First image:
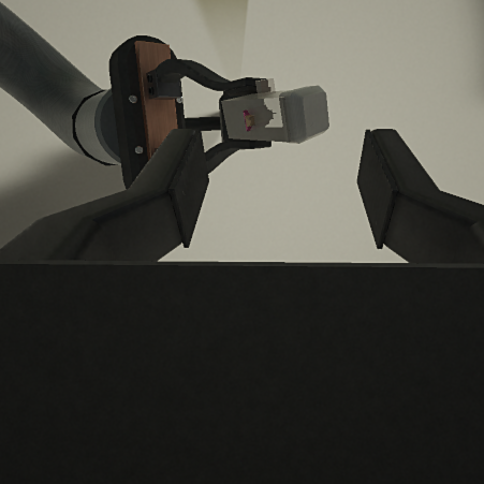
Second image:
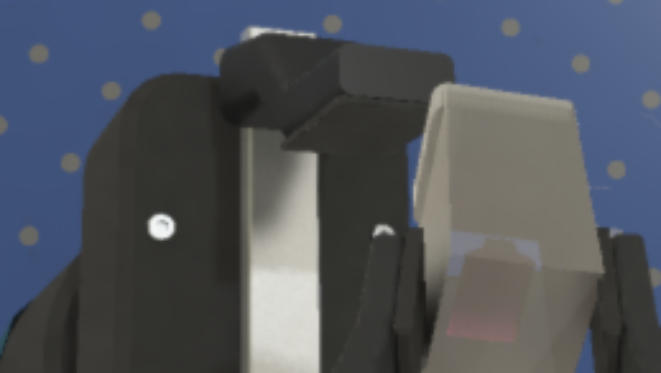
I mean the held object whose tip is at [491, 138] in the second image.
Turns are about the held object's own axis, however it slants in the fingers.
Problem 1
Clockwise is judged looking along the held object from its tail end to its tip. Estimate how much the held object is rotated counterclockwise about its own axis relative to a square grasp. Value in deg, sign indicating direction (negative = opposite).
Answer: -11
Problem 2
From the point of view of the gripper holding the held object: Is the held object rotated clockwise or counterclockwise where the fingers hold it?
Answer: Clockwise
